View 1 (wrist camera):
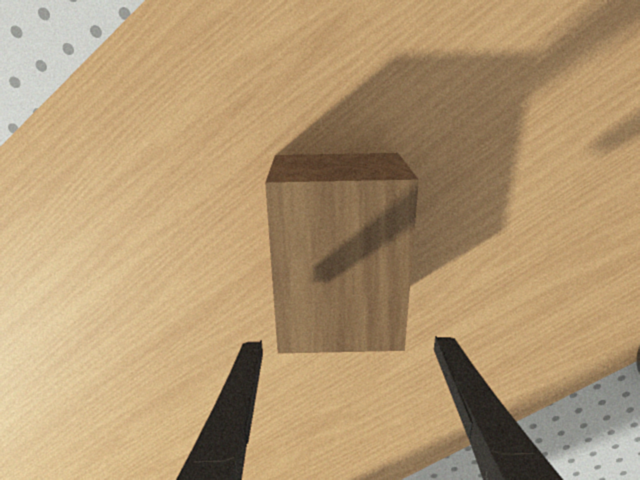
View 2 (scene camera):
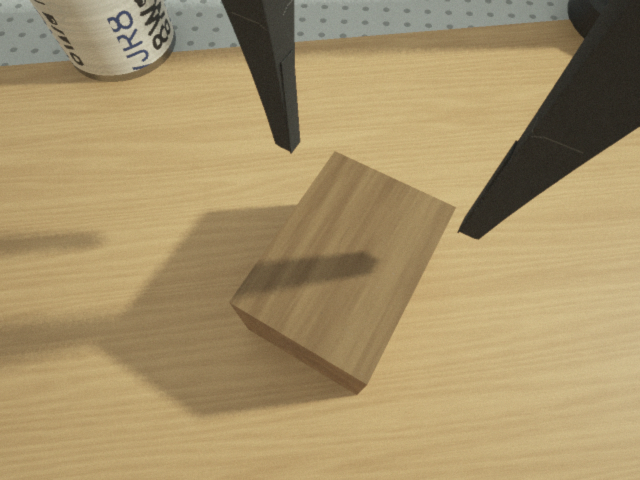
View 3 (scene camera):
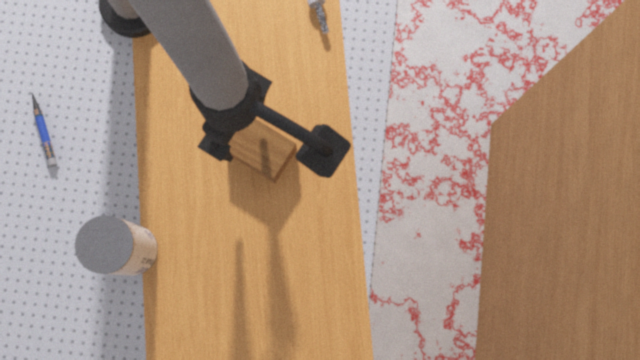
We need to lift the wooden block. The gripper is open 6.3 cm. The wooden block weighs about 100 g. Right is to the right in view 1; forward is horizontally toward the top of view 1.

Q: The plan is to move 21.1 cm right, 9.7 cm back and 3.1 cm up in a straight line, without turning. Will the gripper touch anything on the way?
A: Yes
